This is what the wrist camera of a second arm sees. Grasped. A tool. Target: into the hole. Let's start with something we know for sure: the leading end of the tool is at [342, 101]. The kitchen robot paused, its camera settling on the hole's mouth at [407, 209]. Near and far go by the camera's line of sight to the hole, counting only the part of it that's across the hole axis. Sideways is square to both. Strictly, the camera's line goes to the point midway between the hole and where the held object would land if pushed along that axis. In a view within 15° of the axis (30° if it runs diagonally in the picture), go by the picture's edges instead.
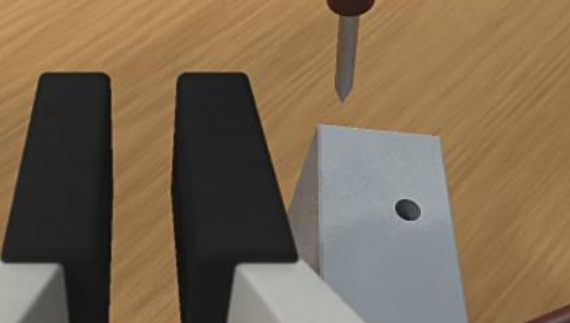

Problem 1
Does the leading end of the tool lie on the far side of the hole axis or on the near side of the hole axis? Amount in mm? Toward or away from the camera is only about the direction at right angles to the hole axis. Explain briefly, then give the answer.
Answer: Tip at [342, 101], hole at [407, 209]
Gap along the axis ≈ 14.5 mm
Pushed straight in, it lands at [329, 135]
Its miss has a component of 34.8 px to the far side
Scale that way ≈ 3.19 px/mm
Offset = 34.8 / 3.19 = 10.9 mm
Answer: Far side, 10.9 mm
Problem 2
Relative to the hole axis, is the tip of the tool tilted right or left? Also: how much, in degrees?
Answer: Right, 8°
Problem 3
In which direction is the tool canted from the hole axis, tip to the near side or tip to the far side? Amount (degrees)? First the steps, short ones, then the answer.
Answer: Tip at [342, 101]
30 mm back along its center line: [349, 15]
If it were straight, that would be at [376, 11]
The difference has a component of 11.4 px to the near side
At about 3.42 px/mm, that's 11.4 / 3.42 = 3.3 mm
Its top leans asin(3.3 / 30) = 6° that way, so its tip points to the far side
Answer: Far side, 6°
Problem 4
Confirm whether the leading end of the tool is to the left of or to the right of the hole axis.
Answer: Left
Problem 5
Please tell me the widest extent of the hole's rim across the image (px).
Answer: 27 px
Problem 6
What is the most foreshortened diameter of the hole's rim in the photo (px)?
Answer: 20 px
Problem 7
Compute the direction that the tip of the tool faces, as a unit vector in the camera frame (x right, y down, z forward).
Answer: [0.22, 0.55, 0.80]
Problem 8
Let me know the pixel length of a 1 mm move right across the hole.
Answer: 4.5
